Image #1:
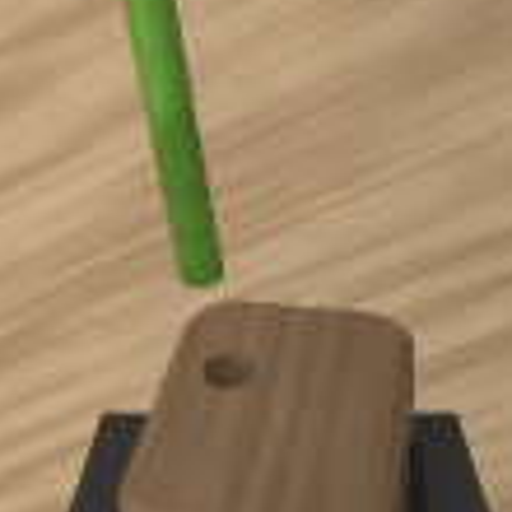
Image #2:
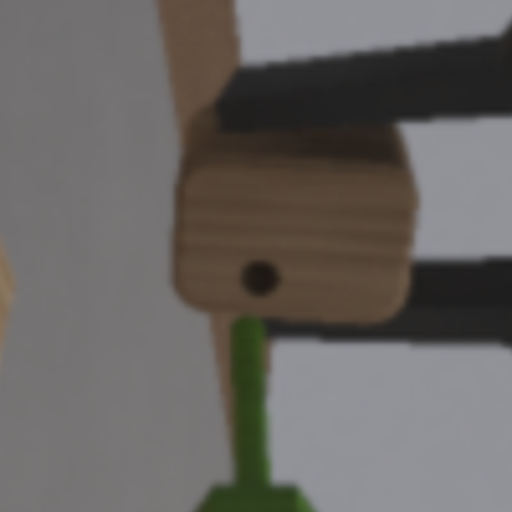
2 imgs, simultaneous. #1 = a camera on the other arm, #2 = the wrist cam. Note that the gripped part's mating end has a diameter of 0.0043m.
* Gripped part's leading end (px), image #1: (202, 275)
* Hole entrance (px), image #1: (230, 370)
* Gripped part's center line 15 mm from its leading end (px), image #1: (176, 143)
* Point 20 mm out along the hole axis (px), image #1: (219, 200)
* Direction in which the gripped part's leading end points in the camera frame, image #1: [0.12, 0.83, 0.55]
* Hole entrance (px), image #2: (260, 278)
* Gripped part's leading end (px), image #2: (246, 328)
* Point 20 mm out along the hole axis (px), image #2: (258, 347)
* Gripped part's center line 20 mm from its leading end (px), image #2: (250, 417)
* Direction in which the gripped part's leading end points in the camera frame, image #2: [0.01, -0.53, 0.85]
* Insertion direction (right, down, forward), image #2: [0.05, -0.46, 0.89]
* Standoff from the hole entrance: 10.3 mm
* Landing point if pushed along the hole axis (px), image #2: (248, 294)
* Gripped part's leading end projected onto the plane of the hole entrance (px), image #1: (208, 358)
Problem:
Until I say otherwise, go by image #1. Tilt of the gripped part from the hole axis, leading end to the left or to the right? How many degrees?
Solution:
5° right
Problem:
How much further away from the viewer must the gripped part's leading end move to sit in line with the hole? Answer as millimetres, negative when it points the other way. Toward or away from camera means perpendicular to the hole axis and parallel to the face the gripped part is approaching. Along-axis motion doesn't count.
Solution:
-2.2
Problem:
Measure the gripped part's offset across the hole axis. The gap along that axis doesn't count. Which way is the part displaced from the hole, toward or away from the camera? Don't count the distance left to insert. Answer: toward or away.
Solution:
away
